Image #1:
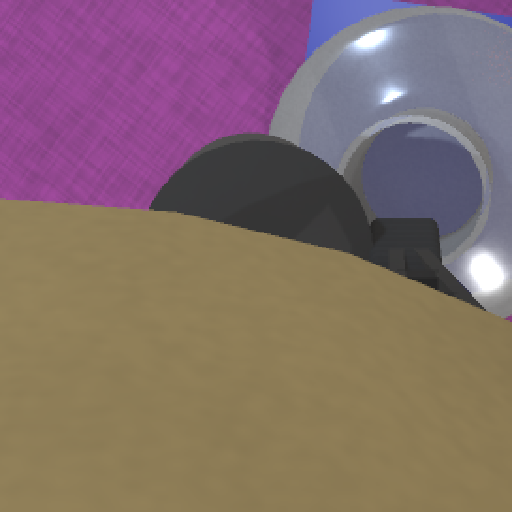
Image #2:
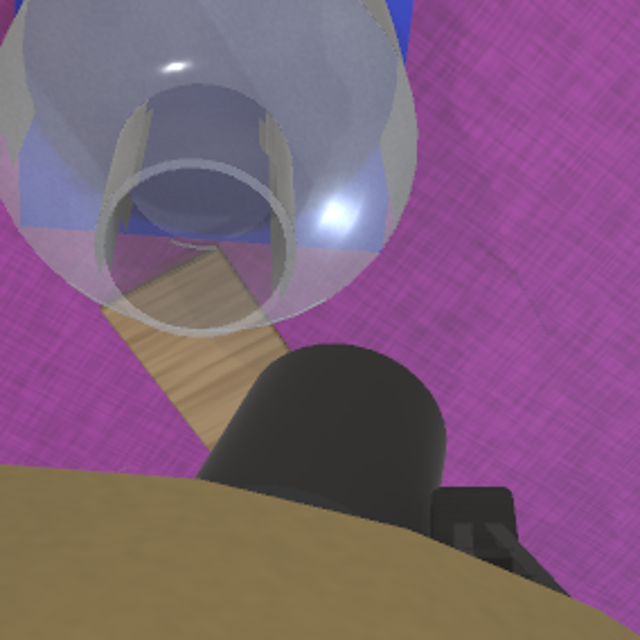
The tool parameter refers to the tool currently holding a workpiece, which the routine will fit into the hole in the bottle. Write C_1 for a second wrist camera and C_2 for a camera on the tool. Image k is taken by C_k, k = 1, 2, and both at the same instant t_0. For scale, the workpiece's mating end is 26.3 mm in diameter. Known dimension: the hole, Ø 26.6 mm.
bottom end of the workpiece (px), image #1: (250, 217)
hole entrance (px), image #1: (411, 193)
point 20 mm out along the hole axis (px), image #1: (401, 208)
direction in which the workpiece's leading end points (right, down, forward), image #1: [-0.14, -0.07, 0.99]
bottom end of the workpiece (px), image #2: (344, 433)
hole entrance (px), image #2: (196, 251)
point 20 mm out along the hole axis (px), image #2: (189, 317)
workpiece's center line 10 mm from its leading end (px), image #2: (326, 481)
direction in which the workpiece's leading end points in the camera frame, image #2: [0.14, -0.51, 0.85]
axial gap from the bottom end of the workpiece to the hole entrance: 46.9 mm
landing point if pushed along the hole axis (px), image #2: (328, 256)
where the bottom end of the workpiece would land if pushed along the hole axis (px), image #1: (308, 182)
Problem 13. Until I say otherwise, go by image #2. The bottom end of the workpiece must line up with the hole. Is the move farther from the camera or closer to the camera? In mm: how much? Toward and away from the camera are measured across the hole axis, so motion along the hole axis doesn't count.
closer, 0.5 mm
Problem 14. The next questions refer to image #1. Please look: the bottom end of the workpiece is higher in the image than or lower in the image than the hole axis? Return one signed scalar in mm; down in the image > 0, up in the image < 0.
-2.0
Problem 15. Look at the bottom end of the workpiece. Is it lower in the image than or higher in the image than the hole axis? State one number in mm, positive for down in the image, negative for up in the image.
-2.0
